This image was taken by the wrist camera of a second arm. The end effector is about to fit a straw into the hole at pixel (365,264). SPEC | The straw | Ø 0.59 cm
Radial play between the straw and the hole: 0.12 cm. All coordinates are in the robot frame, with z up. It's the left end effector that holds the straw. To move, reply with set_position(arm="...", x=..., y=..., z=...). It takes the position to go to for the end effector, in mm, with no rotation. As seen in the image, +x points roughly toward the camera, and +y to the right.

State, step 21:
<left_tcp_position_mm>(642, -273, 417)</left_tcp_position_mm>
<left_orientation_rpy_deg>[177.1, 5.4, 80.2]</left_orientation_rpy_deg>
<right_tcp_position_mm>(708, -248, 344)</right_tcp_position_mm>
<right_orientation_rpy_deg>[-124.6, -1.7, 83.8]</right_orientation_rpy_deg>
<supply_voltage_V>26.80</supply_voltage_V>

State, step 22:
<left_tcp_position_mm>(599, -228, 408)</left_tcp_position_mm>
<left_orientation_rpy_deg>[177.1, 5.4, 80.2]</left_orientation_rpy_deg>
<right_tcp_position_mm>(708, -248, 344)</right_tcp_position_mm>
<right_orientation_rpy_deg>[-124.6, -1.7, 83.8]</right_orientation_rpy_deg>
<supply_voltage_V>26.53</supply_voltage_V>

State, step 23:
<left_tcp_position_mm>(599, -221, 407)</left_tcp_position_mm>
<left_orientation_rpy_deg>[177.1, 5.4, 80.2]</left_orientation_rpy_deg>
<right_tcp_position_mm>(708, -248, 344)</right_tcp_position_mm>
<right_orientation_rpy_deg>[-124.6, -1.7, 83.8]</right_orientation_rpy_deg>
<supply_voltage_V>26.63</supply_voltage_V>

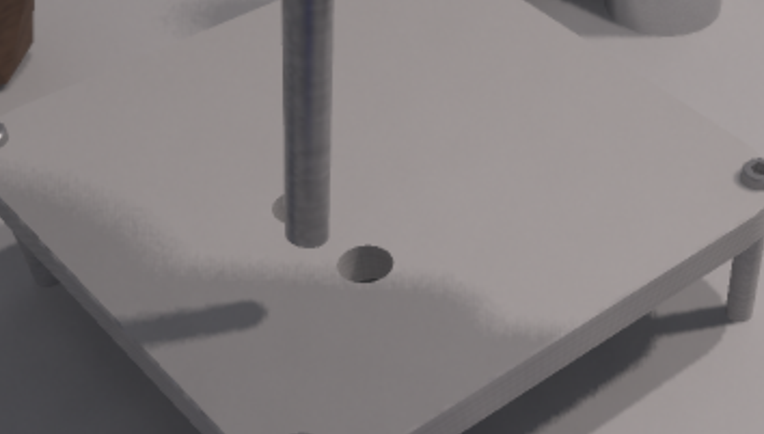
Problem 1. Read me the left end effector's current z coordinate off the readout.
407
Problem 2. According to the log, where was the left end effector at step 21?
(642, -273, 417)
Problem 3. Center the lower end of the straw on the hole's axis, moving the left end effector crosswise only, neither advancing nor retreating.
set_position(arm="left", x=591, y=-215, z=407)
